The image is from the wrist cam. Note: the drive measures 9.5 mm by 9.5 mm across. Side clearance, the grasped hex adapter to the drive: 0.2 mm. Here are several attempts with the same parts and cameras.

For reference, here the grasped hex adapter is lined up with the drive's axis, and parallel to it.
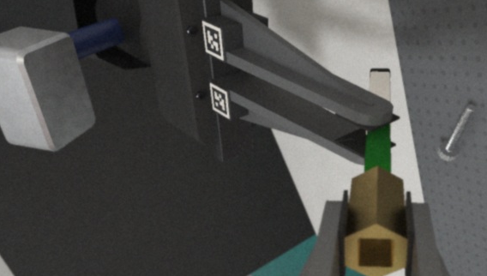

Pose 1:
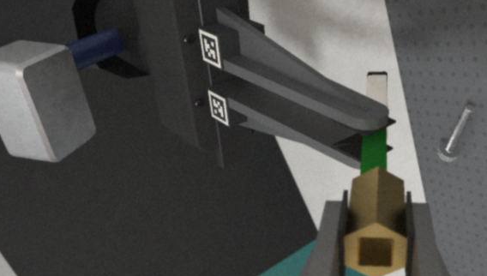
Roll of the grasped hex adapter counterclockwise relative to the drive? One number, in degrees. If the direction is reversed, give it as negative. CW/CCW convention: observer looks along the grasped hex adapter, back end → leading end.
-1
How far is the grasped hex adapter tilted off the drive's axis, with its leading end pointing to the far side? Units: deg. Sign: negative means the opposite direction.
1
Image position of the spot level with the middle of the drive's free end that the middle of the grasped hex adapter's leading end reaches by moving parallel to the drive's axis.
(378, 175)

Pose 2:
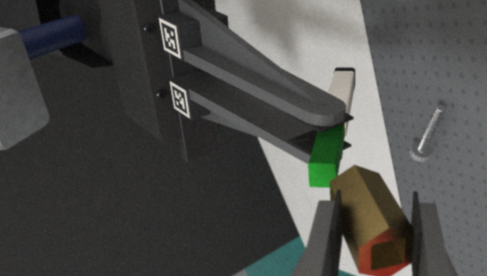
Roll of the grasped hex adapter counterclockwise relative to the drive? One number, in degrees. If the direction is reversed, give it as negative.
1
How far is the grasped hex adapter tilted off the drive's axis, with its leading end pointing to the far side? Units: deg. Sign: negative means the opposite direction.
-1
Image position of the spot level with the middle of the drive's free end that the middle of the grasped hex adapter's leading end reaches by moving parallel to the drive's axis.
(355, 177)

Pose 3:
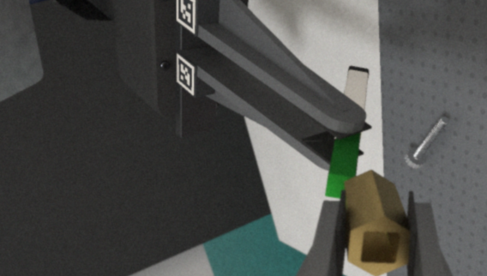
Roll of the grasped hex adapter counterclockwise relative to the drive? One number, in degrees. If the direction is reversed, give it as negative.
4
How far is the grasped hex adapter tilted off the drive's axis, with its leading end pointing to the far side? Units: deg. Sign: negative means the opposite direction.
9
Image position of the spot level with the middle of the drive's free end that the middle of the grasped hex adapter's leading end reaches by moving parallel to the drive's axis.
(368, 190)

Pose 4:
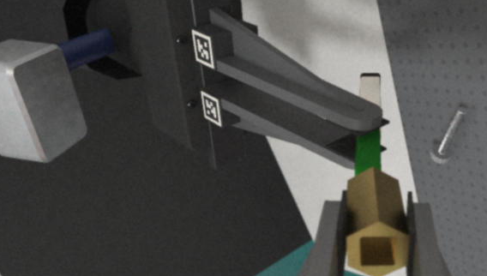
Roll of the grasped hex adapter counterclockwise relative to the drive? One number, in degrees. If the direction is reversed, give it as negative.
-1
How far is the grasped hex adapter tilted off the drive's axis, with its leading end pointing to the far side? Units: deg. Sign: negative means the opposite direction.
1
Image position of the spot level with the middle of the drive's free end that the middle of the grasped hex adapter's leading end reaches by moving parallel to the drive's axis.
(372, 175)

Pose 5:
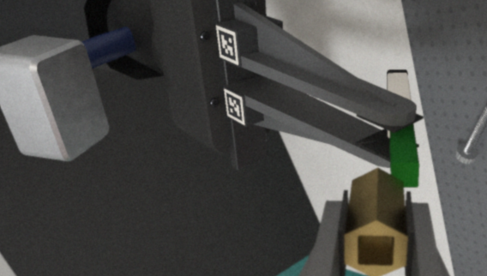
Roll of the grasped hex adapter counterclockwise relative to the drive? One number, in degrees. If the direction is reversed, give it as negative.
-2
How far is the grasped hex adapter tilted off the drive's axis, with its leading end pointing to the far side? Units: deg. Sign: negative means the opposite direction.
2
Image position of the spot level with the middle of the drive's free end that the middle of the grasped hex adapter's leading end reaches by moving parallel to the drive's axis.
(377, 185)

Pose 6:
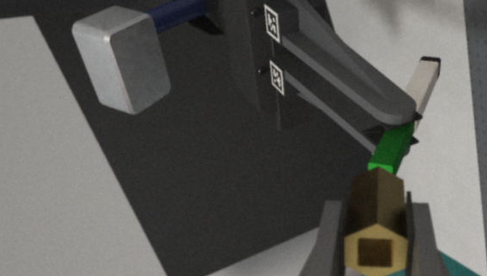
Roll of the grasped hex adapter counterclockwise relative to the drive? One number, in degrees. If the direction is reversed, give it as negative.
-1
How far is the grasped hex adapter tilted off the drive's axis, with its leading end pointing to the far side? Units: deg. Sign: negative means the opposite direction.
10
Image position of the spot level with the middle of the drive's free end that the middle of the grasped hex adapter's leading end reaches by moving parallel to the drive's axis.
(392, 157)

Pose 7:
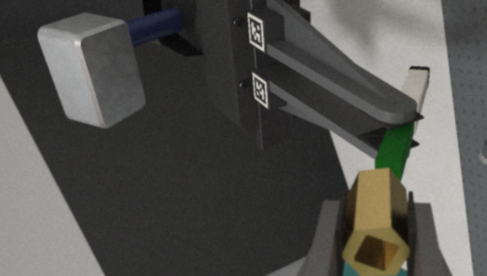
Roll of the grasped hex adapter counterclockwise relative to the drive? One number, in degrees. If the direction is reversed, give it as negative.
-23
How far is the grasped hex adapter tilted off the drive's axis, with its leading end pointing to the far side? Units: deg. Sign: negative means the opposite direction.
3
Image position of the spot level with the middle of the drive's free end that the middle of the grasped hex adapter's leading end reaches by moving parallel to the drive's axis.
(383, 173)
